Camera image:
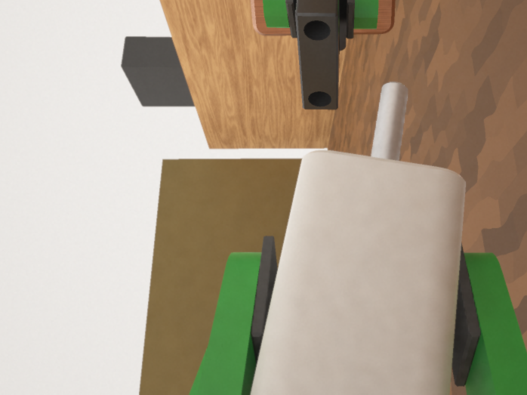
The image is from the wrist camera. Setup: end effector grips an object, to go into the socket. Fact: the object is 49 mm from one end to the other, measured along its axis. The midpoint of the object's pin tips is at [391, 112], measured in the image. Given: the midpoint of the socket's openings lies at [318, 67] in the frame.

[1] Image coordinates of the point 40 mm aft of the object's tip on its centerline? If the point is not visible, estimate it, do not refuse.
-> [356, 349]
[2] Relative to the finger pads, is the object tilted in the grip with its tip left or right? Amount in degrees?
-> Right, 10°
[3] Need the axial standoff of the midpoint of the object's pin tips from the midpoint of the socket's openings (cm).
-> 1.14 cm
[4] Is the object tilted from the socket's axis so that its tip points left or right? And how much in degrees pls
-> Right, 9°
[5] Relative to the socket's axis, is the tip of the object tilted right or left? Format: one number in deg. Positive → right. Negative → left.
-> 9
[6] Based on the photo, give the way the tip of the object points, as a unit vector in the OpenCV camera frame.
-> [0.17, -0.88, 0.44]
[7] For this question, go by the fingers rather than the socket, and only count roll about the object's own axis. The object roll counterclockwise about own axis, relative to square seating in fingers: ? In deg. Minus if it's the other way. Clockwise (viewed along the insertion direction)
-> 1
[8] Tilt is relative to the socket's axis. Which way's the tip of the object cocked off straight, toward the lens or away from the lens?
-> Toward
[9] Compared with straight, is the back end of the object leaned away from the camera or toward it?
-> Away from the camera
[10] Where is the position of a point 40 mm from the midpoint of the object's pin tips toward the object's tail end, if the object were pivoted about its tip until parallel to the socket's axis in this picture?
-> [403, 341]
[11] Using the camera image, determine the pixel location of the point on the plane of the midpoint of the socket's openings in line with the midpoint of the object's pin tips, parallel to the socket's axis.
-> [389, 67]
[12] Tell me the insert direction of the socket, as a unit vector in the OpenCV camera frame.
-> [0.02, -0.78, 0.63]
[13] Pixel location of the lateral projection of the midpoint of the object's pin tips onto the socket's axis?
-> [315, 112]
